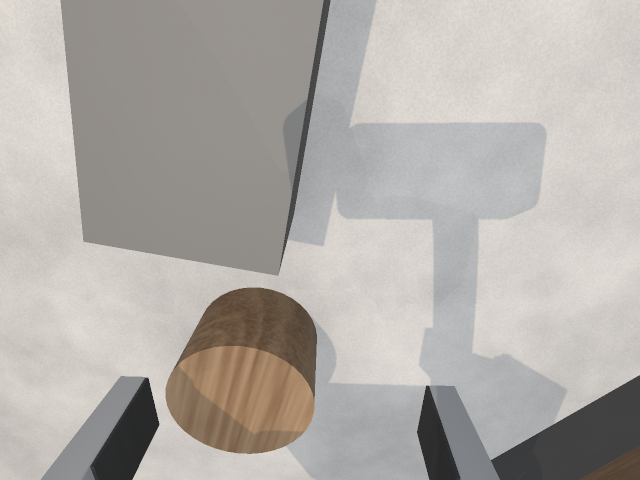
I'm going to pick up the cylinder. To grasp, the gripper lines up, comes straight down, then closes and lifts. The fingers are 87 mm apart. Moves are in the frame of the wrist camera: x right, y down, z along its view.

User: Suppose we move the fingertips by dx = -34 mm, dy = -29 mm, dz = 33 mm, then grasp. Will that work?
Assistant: No

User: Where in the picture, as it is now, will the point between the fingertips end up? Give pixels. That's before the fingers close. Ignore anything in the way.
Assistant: (213, 299)

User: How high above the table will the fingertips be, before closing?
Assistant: 8 mm

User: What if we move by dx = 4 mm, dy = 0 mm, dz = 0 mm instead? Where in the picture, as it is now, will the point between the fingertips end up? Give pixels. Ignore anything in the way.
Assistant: (299, 405)

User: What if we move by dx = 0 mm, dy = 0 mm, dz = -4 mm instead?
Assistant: (286, 411)

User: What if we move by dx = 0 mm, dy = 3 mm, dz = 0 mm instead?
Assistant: (287, 415)

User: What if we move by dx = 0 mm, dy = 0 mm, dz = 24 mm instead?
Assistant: (293, 376)

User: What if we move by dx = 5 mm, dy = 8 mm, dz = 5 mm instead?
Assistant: (303, 423)

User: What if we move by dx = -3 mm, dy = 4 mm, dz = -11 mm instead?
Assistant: (274, 437)

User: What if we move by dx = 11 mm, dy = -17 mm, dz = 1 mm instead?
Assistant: (320, 352)
